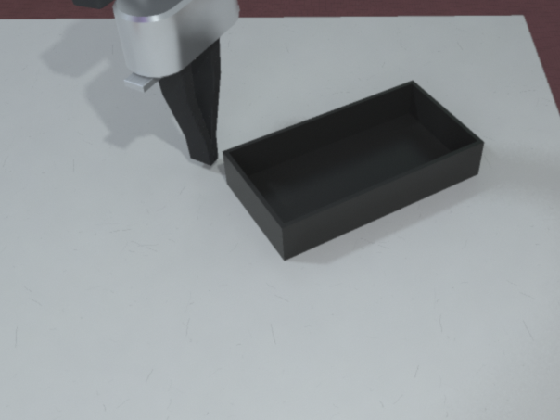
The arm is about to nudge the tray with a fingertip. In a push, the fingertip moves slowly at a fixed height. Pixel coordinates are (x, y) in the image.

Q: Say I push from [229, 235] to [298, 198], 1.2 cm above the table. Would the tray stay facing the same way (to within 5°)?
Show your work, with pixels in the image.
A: In the image, it goes mostly right.
The center of mass is at [353, 168].
The push's line passes through the center of mass.
Pushing right, through the center of mass, slides it with almost no turn.
Answer: Yes
